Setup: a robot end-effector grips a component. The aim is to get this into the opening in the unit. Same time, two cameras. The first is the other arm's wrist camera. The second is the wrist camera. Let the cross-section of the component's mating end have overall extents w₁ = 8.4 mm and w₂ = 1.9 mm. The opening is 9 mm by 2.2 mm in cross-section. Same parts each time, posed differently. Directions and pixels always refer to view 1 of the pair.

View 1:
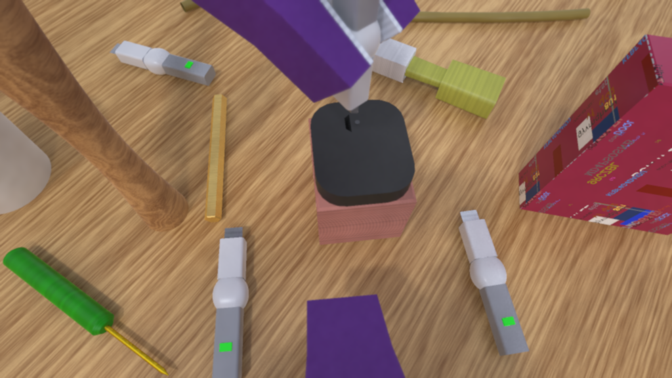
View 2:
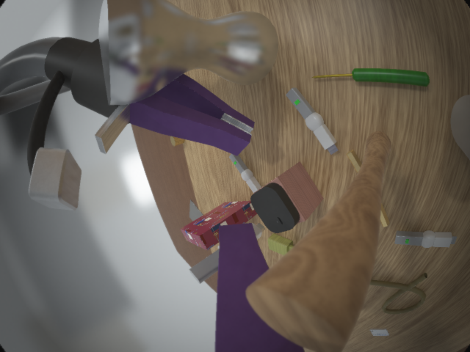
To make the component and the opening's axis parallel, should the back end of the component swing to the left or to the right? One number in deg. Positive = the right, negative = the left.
0
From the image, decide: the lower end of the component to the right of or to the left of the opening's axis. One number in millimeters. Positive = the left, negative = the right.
0
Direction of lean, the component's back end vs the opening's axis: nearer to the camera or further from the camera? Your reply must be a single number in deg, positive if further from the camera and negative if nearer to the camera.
0
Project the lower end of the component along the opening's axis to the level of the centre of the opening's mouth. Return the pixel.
(346, 140)
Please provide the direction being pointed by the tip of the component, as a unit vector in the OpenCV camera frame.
[-0.03, 0.46, 0.89]
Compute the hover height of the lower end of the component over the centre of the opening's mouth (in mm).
20 mm

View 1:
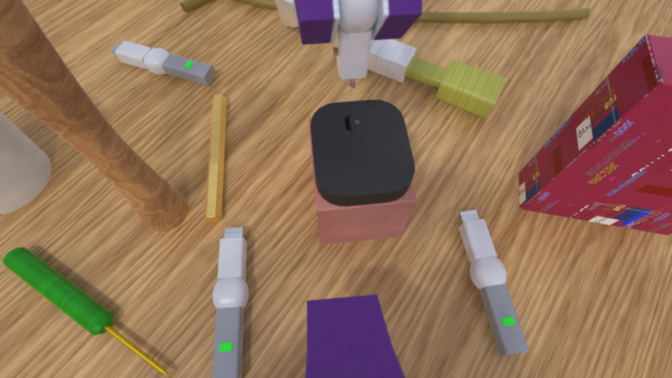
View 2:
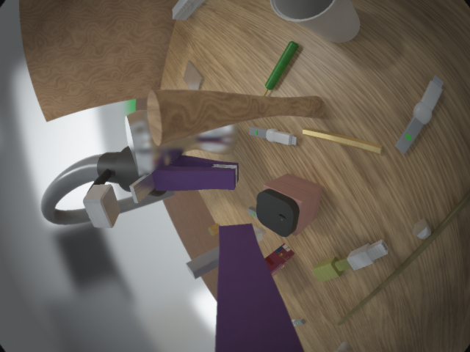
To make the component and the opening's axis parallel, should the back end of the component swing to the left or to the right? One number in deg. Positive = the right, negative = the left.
0
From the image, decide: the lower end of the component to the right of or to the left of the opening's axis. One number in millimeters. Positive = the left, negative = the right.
0
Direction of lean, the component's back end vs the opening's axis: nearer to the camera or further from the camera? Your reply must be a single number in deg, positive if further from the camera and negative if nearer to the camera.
0
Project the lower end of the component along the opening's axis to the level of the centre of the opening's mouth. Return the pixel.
(347, 123)
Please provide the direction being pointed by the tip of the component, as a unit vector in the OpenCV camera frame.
[-0.02, 0.46, 0.89]
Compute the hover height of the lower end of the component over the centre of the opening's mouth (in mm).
25 mm

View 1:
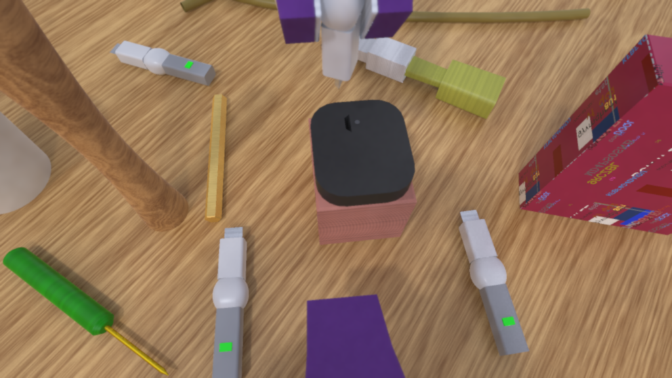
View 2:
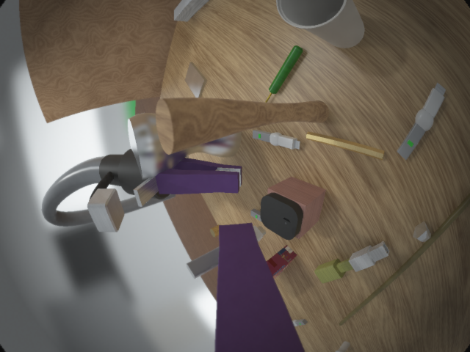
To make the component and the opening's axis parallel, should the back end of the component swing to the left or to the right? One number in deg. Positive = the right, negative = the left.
0
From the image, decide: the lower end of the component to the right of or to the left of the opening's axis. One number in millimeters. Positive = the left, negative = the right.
4
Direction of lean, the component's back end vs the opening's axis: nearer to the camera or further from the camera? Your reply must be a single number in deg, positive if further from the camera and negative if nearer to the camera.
0
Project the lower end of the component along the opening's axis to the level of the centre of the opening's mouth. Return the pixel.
(338, 129)
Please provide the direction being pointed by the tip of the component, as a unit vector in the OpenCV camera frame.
[-0.02, 0.46, 0.89]
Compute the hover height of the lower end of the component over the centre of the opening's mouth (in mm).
28 mm

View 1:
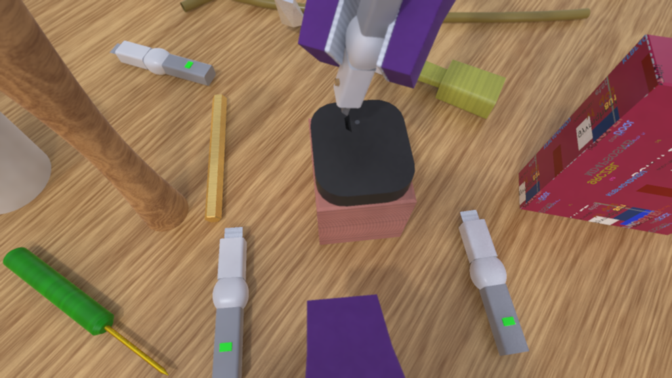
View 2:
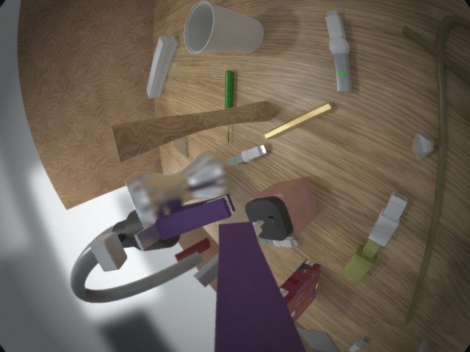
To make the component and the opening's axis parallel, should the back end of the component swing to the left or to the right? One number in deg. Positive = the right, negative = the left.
-11
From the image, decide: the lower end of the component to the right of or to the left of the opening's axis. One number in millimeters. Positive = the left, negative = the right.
2
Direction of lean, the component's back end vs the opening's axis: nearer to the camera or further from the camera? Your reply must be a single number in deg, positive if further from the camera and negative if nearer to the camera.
2
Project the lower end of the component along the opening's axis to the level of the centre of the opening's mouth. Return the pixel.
(342, 125)
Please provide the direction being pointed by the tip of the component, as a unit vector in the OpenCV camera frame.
[-0.22, 0.47, 0.85]
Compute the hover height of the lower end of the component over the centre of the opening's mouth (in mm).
11 mm

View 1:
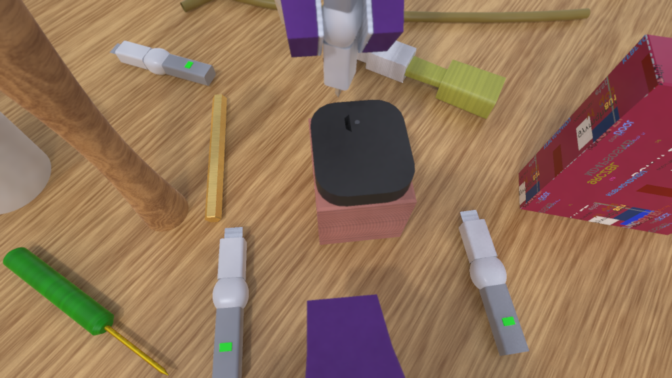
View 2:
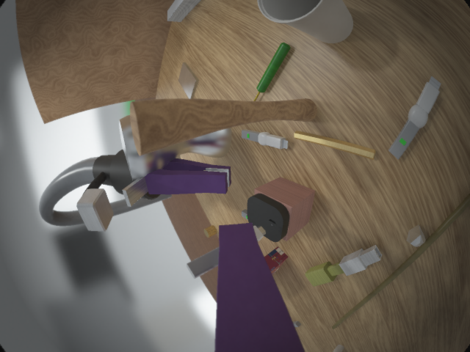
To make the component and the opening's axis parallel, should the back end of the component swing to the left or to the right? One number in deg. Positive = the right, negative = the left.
0
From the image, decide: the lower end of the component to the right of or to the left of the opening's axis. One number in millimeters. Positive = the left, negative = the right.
4
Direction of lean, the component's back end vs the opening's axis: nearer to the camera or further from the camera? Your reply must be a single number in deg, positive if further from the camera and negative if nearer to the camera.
0
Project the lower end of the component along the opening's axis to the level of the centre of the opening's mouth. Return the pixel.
(338, 116)
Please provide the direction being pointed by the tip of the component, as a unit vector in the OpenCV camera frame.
[-0.02, 0.46, 0.89]
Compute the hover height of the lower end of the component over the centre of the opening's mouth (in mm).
16 mm

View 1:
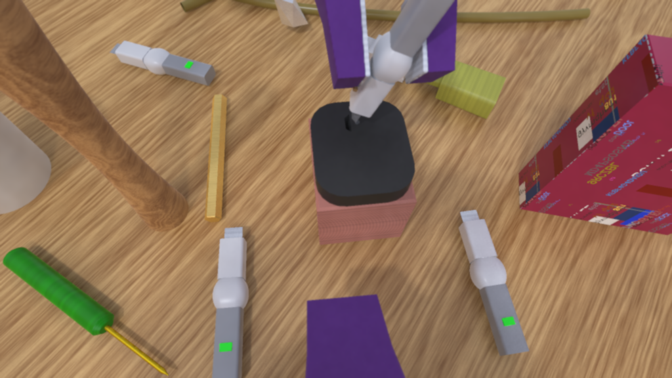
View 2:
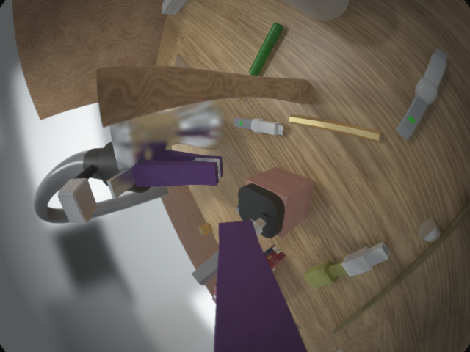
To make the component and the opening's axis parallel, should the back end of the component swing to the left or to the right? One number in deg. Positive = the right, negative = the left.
-21
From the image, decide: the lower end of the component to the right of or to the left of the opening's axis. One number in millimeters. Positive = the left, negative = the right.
-2
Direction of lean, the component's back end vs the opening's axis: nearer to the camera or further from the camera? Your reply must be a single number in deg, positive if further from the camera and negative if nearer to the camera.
4
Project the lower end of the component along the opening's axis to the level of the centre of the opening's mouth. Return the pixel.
(353, 120)
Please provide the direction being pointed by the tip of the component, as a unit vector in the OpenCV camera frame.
[-0.38, 0.45, 0.81]
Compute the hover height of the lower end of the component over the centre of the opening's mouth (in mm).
4 mm
